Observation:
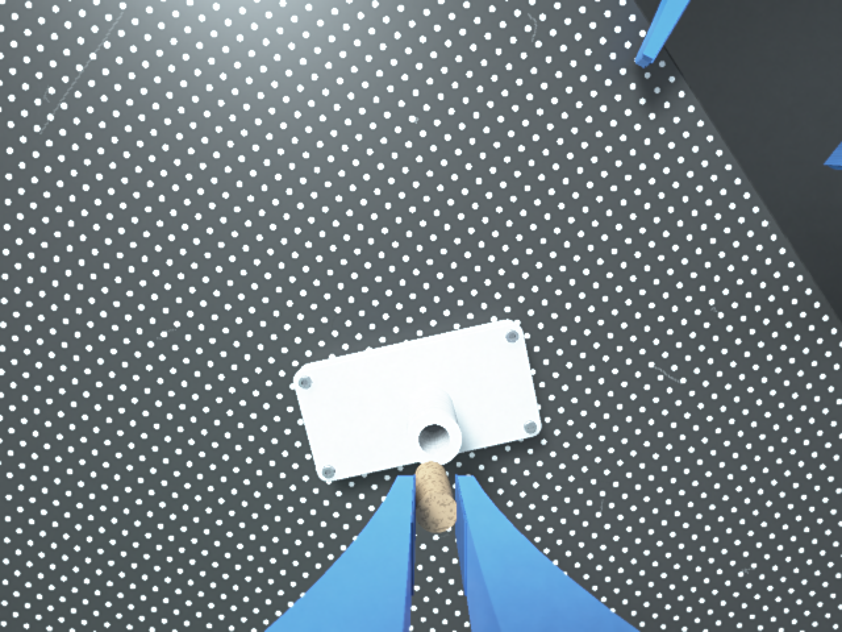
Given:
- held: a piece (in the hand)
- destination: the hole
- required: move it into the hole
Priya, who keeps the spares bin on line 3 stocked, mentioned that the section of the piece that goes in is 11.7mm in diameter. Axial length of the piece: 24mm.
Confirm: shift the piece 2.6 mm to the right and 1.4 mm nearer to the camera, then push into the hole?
Not yet. Tilt the piece's back end 2.2° to the left, pivoting on its tip. Then make that move, and slide it straight in.

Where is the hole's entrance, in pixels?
(434, 439)

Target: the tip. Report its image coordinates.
(430, 475)

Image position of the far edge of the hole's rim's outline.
(435, 454)

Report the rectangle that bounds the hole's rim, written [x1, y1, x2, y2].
[418, 424, 449, 454]

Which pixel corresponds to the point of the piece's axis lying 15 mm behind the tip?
(434, 497)

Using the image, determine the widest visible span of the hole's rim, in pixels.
32 px

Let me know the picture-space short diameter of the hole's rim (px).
30 px

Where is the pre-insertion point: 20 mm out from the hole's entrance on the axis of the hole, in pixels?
(436, 461)

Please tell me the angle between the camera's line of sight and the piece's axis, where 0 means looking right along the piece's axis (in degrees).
24.9°

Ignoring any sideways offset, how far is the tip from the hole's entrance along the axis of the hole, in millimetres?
27.9 mm

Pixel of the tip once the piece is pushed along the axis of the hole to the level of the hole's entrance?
(427, 443)
